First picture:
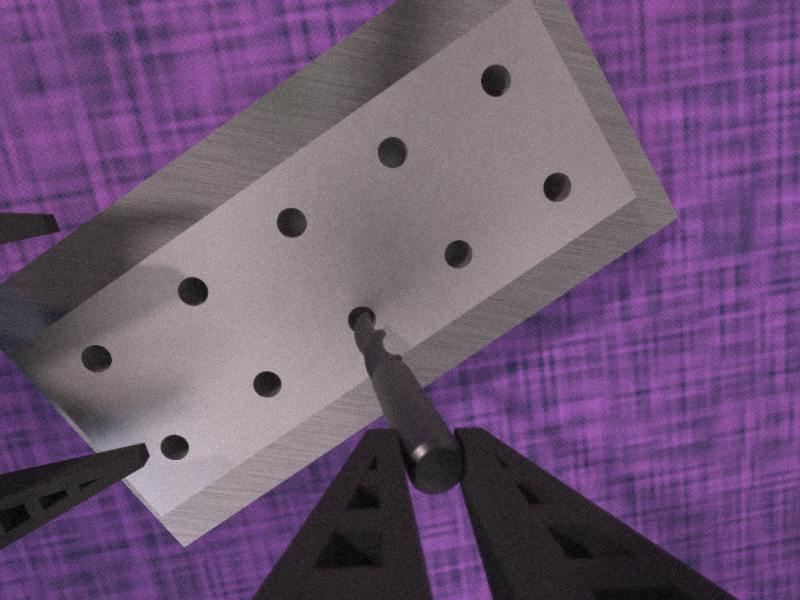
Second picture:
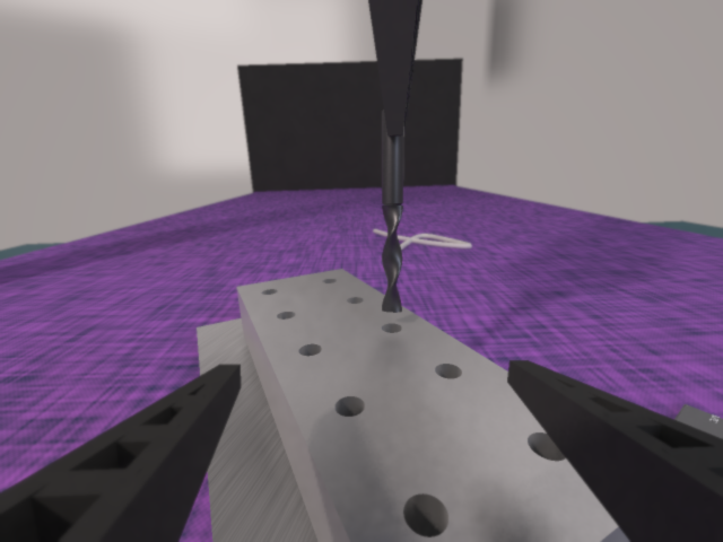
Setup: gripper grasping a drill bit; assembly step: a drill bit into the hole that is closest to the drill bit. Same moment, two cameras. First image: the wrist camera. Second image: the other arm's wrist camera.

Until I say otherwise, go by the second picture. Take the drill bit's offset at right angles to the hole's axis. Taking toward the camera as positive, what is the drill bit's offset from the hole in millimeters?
-1 mm
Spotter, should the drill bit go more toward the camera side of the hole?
Yes
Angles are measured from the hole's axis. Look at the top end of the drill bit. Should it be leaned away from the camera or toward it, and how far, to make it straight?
Toward the camera, 7 degrees
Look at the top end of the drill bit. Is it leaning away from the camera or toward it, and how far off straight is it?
Away from the camera, 7 degrees
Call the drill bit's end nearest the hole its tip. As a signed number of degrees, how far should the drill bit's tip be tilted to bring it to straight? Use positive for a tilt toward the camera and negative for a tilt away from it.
-7°
